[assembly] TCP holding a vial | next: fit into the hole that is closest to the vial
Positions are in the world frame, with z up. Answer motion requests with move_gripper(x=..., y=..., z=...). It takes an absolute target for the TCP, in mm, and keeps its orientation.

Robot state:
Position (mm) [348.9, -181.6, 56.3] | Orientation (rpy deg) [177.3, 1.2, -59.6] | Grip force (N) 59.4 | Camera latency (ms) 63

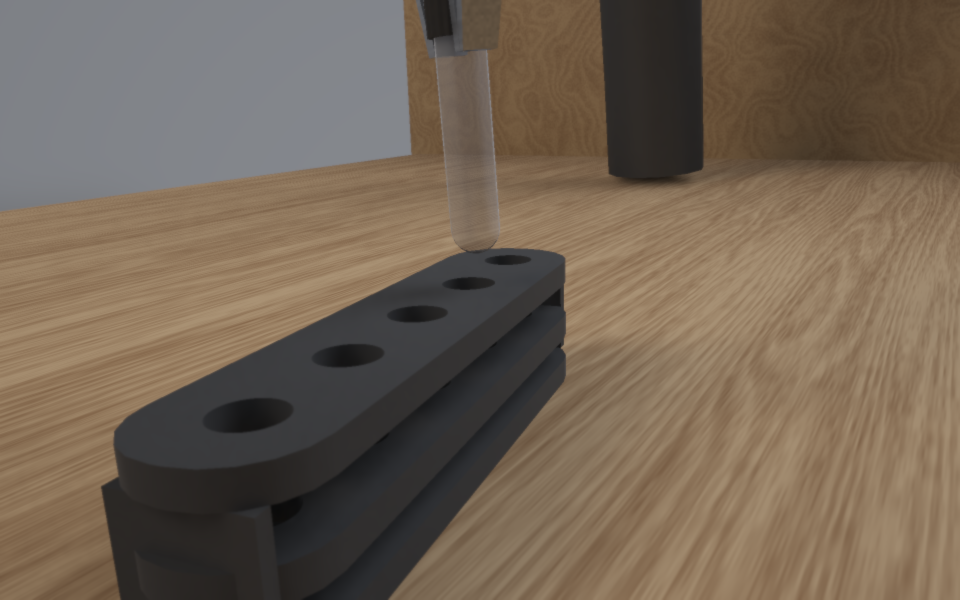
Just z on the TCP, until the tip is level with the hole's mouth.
move_gripper(x=348.9, y=-181.6, z=48.7)
